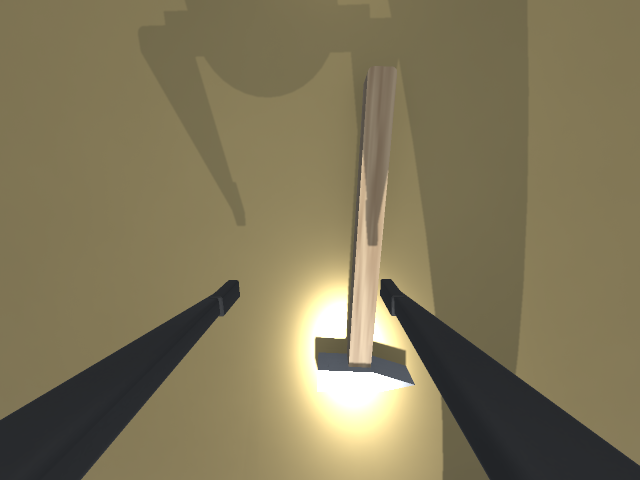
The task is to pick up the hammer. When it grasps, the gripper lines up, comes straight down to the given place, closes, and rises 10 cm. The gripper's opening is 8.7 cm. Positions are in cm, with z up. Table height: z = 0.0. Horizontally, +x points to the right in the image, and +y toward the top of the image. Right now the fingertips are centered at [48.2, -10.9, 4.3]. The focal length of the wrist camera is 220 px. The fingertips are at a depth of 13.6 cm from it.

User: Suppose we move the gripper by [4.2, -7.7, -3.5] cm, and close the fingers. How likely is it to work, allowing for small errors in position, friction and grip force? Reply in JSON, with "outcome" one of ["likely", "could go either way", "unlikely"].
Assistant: {"outcome": "likely"}
